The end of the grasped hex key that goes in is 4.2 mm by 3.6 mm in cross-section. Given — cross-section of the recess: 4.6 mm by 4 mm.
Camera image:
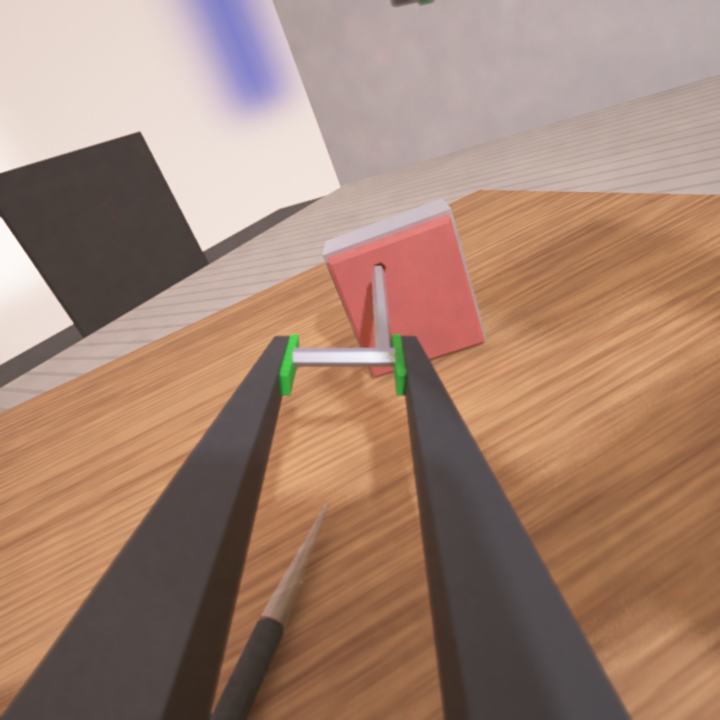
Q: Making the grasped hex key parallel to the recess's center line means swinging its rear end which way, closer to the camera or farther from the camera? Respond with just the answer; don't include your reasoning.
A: Closer
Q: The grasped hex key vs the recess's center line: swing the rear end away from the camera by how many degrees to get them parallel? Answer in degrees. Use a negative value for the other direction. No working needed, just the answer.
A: -2
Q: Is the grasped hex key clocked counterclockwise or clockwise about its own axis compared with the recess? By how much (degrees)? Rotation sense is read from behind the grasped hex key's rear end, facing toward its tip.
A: Clockwise, 20°
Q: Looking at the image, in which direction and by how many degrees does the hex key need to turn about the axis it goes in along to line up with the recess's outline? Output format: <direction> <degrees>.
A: counterclockwise 20
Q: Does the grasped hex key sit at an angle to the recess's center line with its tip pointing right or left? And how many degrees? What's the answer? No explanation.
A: Right, 1°
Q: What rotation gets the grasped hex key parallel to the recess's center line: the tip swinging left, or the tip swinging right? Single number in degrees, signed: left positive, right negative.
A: 1
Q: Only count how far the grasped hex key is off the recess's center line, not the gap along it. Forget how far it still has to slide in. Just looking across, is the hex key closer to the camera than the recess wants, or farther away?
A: closer
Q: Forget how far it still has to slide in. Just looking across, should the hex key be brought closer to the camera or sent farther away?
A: farther away
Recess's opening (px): (379, 269)
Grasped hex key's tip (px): (377, 271)
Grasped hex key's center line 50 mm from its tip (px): (383, 339)
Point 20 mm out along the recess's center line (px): (382, 288)
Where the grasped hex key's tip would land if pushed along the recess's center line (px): (376, 262)
